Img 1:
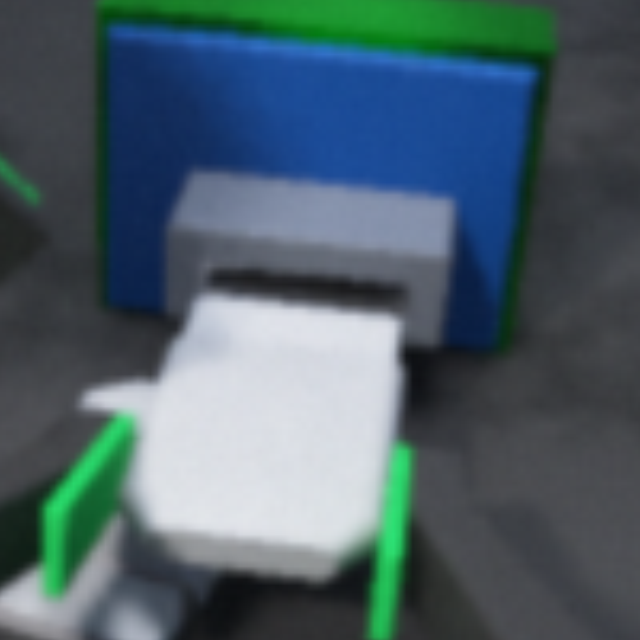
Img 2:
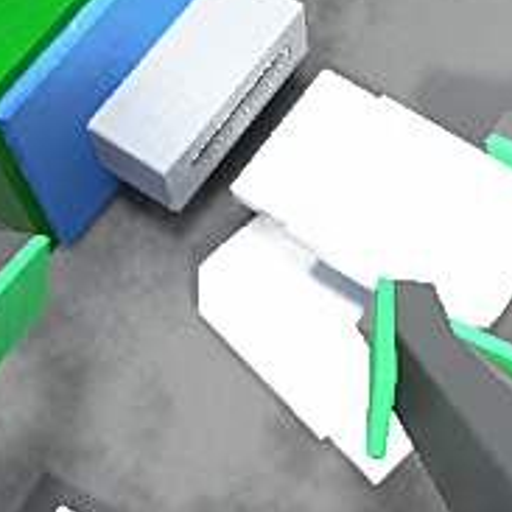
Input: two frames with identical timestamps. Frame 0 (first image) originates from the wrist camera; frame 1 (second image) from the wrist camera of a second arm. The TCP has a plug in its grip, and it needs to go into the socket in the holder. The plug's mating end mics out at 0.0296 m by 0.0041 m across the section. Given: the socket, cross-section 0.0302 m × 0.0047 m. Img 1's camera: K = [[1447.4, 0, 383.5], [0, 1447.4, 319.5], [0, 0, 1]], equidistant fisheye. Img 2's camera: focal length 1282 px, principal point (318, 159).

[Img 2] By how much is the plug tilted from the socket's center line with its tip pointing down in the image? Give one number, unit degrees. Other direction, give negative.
0

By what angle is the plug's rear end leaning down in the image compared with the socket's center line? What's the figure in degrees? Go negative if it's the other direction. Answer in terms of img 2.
0

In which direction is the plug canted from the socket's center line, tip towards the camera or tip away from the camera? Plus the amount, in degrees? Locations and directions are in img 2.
0 degrees
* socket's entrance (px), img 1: (305, 287)
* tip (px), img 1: (297, 318)
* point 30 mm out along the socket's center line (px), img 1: (276, 405)
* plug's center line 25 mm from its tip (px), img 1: (272, 420)
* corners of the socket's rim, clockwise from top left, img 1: (206, 263), (406, 286), (403, 312), (206, 289)
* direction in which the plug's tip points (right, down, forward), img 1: [0.08, -0.54, 0.84]
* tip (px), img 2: (279, 131)
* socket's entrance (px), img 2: (241, 109)
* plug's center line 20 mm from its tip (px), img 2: (370, 186)
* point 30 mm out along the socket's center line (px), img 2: (377, 190)
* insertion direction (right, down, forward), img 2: [-0.82, -0.49, 0.28]
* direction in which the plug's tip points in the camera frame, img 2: [-0.82, -0.49, 0.29]
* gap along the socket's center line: 0.9 cm
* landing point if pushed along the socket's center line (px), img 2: (241, 108)
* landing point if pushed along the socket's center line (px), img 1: (305, 287)
